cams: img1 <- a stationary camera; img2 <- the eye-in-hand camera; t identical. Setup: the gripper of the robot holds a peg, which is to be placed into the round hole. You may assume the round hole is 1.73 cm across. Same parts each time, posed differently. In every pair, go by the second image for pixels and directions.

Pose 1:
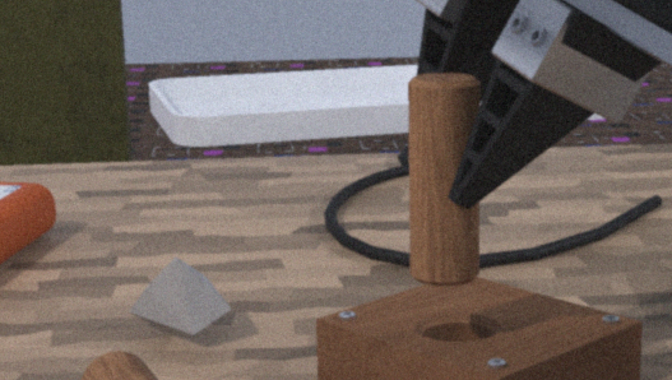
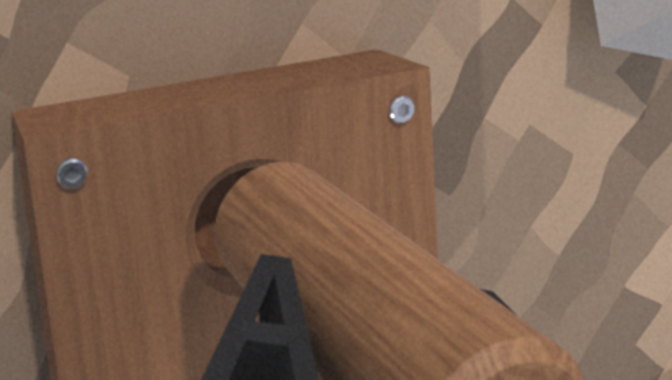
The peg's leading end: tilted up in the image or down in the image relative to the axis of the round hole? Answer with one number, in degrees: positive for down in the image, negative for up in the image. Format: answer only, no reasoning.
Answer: -0.9

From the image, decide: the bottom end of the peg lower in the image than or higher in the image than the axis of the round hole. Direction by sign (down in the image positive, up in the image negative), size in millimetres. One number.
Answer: -7

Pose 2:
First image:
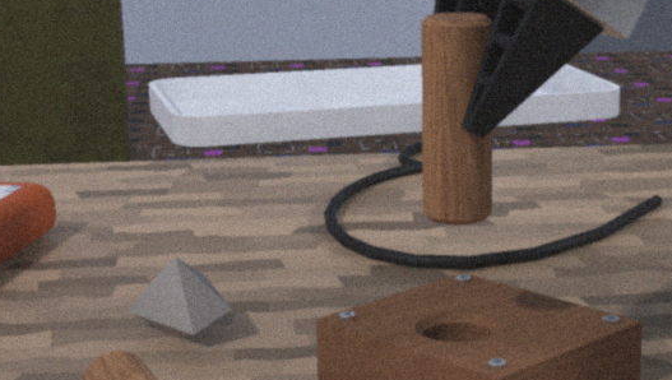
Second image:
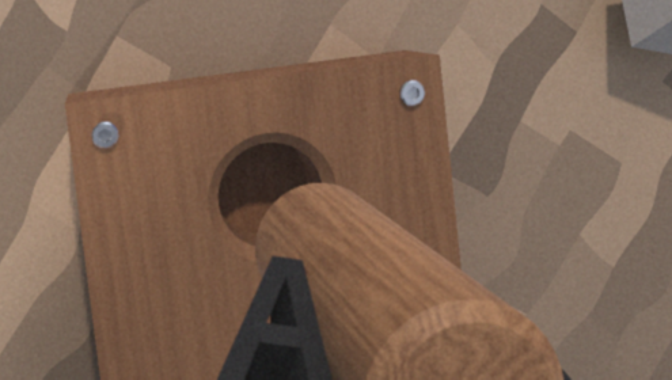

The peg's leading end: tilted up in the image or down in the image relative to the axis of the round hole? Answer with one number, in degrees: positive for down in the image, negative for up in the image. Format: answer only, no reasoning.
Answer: 0.0

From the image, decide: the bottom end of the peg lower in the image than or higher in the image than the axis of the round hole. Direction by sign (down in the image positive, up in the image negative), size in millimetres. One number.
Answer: 0

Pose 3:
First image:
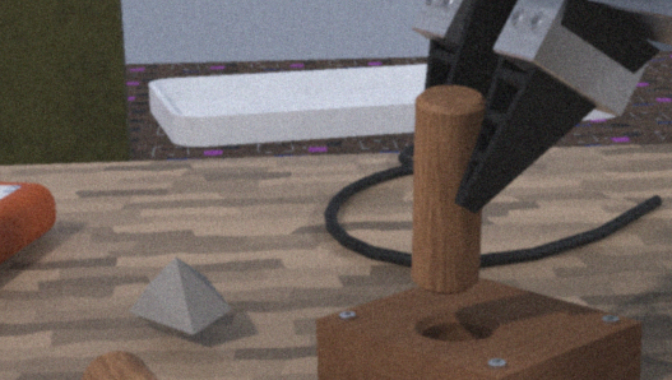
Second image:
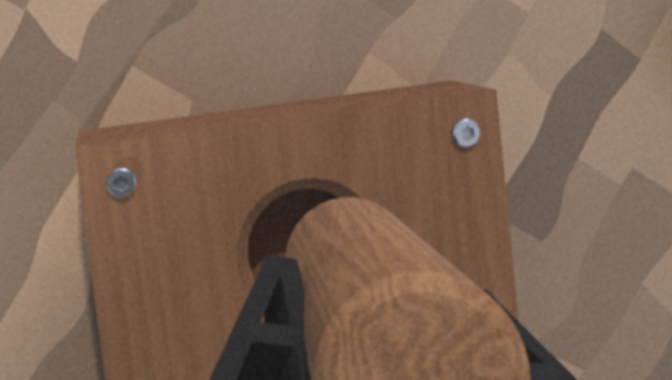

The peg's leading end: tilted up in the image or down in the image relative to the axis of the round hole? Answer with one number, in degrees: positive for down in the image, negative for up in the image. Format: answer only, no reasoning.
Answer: 5.1

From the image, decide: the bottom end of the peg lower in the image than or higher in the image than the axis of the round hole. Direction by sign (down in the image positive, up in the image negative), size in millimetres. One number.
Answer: -2

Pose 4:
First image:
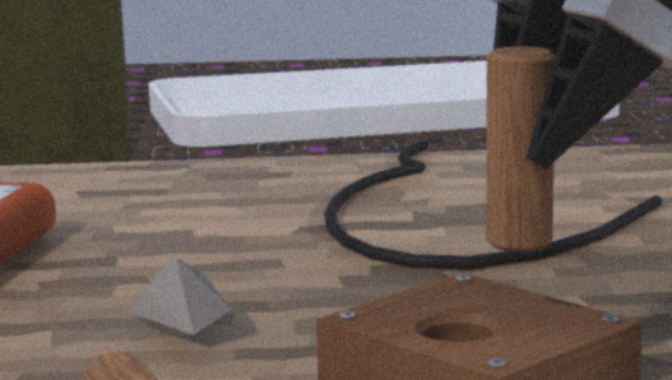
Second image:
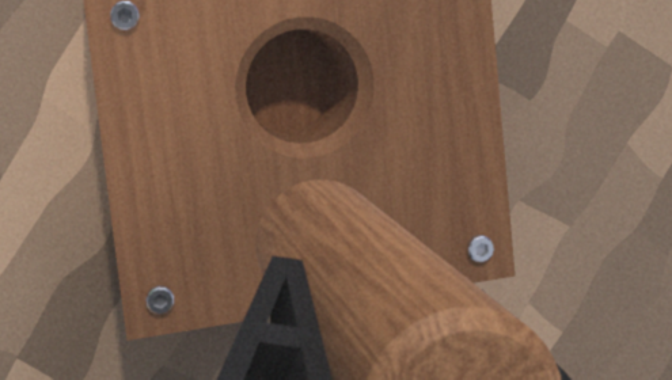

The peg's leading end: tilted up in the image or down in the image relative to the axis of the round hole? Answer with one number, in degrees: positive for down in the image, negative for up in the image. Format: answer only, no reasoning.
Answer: 0.0

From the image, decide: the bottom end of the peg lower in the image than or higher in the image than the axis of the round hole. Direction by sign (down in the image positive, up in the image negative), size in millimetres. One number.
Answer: 18

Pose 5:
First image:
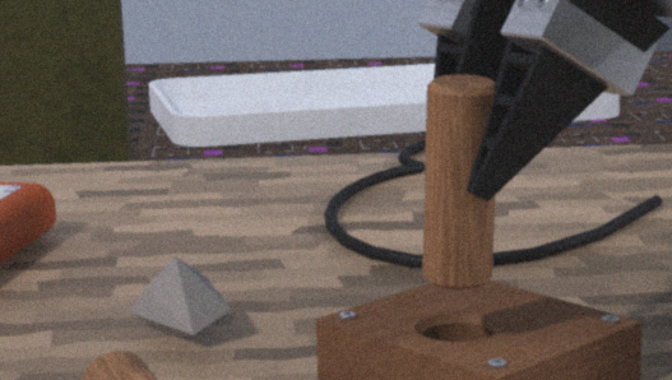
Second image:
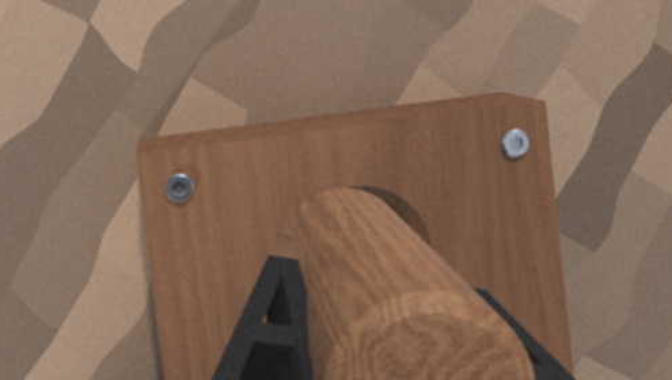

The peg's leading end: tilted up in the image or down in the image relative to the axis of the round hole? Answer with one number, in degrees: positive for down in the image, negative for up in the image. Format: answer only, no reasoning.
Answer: 0.9

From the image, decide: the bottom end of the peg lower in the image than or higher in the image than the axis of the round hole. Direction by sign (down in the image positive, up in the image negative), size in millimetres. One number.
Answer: -5
